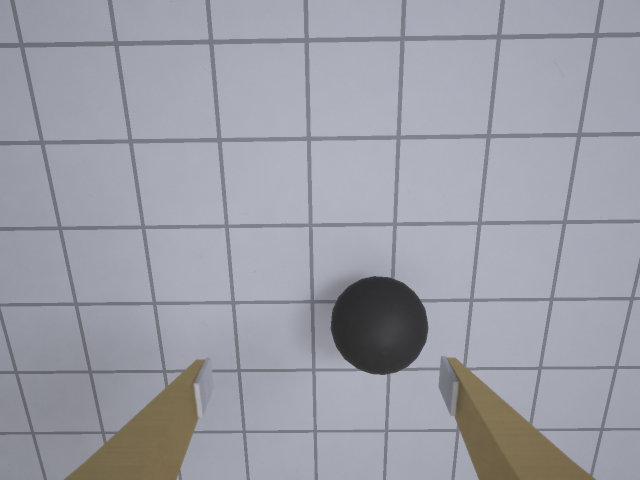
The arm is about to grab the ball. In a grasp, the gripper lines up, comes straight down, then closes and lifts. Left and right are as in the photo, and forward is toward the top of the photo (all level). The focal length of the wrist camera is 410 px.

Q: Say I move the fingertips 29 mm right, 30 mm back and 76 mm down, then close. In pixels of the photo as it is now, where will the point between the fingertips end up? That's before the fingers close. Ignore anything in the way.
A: [374, 337]

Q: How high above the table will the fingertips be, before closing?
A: 33 mm

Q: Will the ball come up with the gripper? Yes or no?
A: Yes
